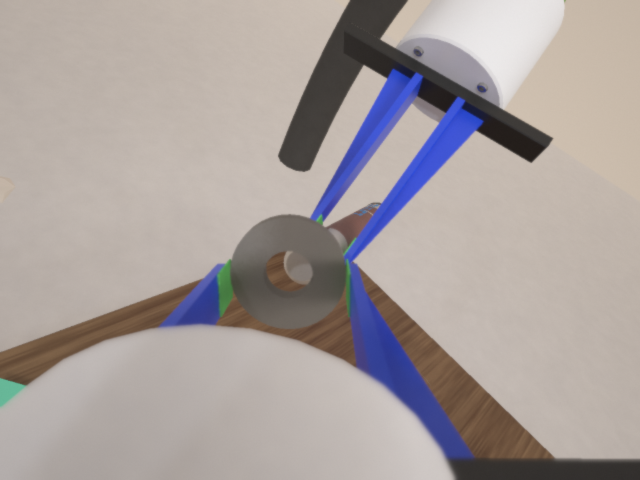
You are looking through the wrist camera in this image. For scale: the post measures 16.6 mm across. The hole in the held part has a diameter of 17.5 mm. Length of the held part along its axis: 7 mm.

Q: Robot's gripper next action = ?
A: Tilt the held part's rear end 20° left, pivoting on its leading end. Move the held part 1.8 mm down in the image. Then guide it straight on.
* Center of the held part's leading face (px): (289,269)
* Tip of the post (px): (300,265)
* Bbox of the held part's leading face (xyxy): [234, 214, 345, 320]
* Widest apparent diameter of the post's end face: 32 px
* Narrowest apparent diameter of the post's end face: 28 px
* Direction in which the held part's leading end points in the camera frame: [0.01, -0.23, 0.97]
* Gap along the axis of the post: 11.2 mm
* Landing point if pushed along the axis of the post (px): (301,261)
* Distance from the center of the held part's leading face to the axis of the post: 1.9 mm
